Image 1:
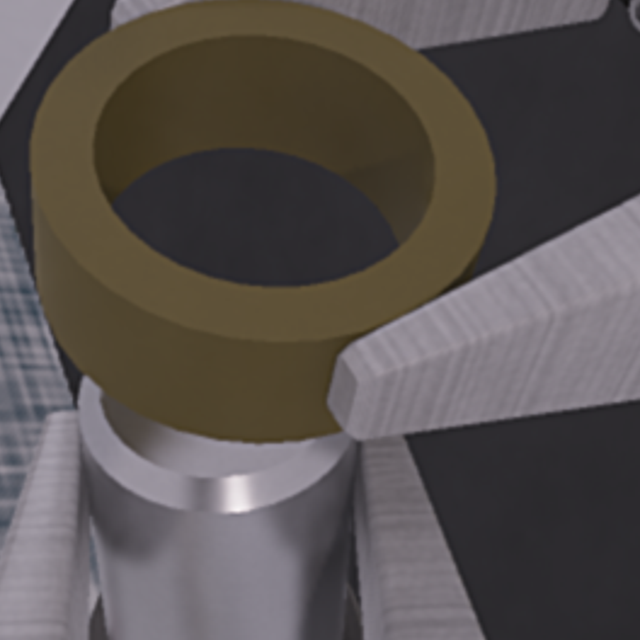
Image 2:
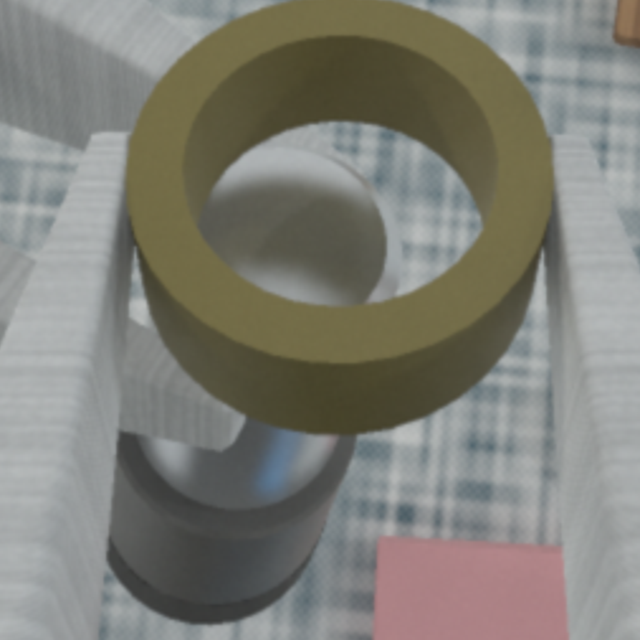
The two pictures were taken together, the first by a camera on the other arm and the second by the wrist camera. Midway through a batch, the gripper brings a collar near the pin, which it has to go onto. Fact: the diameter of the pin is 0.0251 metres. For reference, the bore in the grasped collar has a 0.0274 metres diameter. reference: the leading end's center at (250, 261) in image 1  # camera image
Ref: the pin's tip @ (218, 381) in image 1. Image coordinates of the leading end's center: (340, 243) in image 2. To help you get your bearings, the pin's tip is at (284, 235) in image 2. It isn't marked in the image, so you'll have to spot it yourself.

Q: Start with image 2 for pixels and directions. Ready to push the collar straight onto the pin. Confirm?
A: Not yet. Swing the collar's back end 9° to the right and 3° away from the viewer, pivoting on its leading end. Move the collar 5 mm to the left and 4 mm away from the viewer. Then push it straight on.
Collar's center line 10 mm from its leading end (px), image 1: (260, 185)
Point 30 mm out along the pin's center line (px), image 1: (210, 109)
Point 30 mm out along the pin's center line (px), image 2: (334, 53)
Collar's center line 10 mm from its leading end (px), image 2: (341, 186)
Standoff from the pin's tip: 9 mm
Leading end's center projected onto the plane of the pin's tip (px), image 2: (325, 288)
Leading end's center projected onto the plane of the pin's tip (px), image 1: (250, 329)
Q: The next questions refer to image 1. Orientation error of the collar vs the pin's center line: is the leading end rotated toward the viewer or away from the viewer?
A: Away
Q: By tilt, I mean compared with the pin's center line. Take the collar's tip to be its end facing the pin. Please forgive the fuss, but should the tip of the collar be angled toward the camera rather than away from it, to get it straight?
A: Yes
